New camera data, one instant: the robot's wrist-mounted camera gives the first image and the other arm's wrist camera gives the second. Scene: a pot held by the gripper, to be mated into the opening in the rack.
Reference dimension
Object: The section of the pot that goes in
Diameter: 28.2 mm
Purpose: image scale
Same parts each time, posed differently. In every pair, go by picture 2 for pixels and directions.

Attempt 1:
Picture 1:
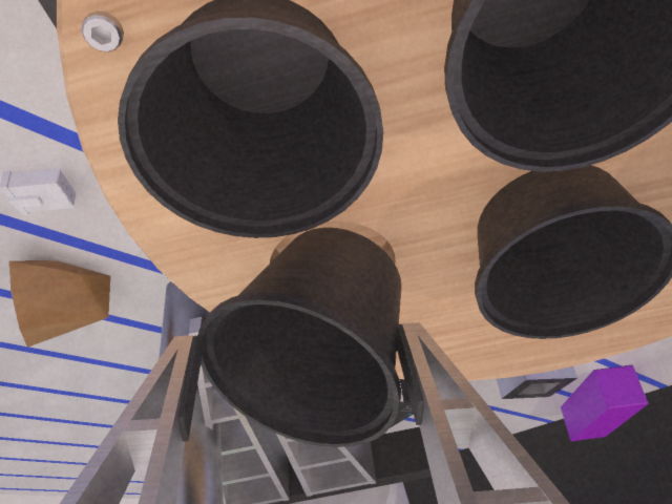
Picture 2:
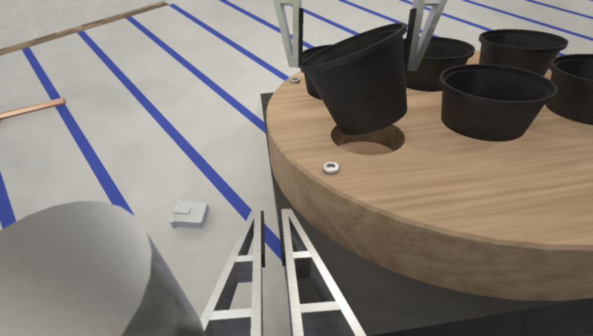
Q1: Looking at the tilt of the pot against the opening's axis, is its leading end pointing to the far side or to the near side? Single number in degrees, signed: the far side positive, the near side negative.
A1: -4

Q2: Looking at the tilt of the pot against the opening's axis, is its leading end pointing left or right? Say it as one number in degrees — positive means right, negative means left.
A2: 21
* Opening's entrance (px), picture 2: (367, 135)

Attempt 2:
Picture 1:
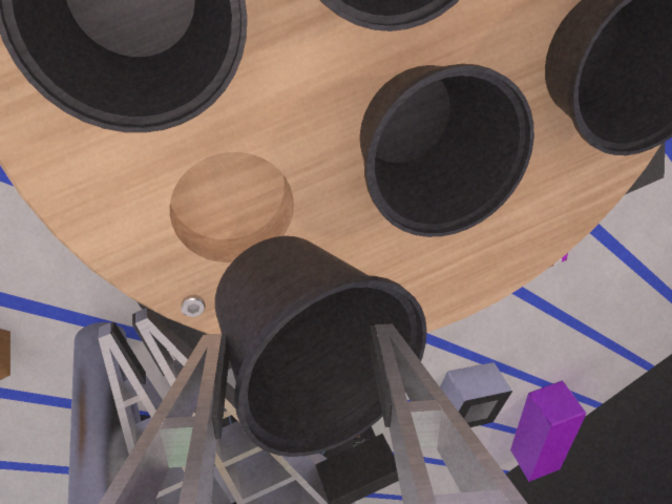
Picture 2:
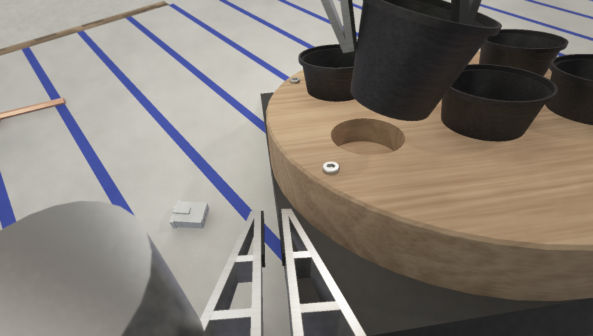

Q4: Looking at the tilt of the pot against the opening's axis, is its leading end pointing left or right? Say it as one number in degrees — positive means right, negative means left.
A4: -14
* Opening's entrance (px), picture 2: (367, 135)

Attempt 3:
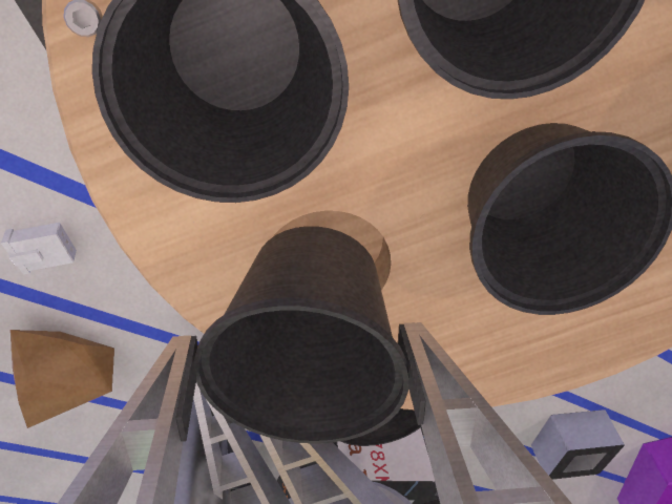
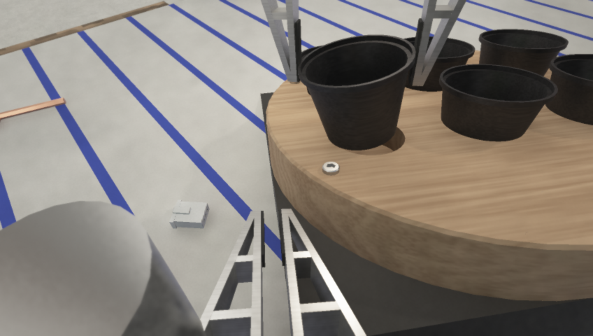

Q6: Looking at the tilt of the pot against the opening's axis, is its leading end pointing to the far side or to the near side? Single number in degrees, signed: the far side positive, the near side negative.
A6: 7

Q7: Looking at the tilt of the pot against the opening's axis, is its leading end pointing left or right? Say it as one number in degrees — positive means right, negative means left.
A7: 8
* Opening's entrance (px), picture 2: (367, 135)

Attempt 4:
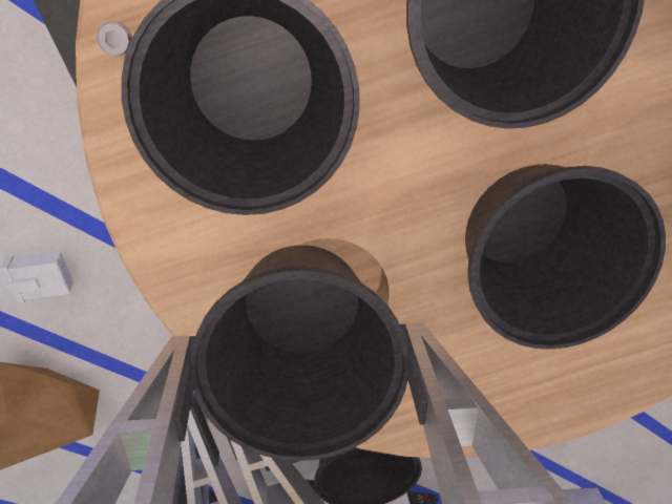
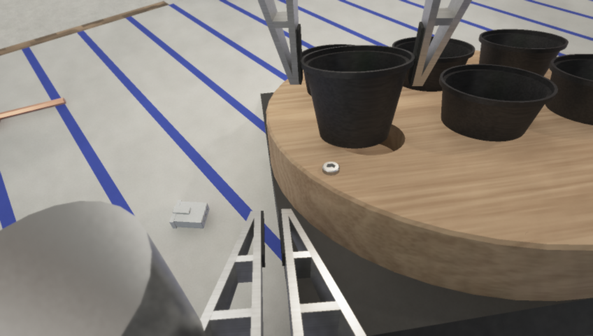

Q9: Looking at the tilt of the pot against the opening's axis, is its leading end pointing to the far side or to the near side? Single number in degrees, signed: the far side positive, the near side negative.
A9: -4

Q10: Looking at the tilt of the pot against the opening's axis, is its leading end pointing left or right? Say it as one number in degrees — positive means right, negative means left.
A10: 2
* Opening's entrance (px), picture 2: (367, 135)

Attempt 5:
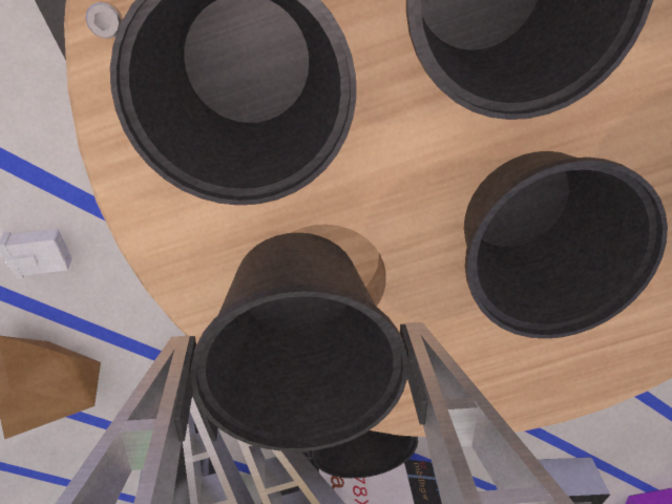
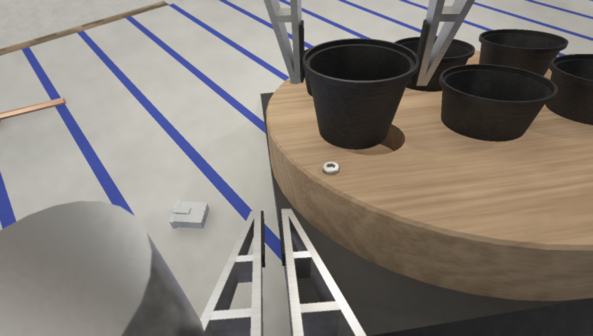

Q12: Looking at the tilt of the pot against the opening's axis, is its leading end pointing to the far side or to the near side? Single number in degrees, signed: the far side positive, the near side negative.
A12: 4

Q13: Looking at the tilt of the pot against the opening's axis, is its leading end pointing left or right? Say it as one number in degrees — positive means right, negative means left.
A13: -1
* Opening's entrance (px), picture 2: (367, 135)
